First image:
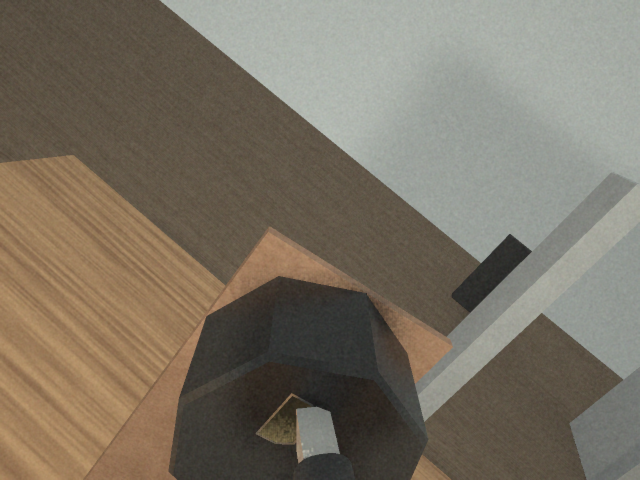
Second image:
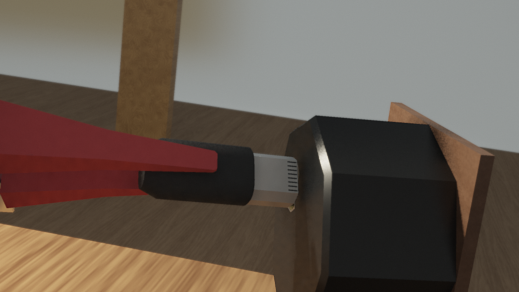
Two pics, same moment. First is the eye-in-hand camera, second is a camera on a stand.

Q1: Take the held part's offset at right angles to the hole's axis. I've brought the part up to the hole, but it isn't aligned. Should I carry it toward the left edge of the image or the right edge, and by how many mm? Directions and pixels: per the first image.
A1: The left edge, 6.9 mm
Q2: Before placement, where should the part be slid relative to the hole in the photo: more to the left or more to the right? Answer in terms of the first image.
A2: It should be slid more to the left.
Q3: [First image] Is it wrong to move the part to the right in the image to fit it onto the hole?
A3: Yes
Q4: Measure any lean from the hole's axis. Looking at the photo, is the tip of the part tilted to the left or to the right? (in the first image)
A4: To the left.
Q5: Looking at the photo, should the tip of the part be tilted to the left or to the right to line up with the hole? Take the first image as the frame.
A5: To the right.
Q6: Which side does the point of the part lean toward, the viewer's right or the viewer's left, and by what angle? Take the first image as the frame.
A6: The viewer's left, 8.6°
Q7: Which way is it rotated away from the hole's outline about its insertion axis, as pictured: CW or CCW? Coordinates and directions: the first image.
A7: CCW
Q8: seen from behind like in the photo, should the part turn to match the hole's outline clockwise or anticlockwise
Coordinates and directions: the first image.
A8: clockwise
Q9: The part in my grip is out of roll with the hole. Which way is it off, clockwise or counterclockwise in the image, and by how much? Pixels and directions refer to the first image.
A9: Counterclockwise, by 34.9°.
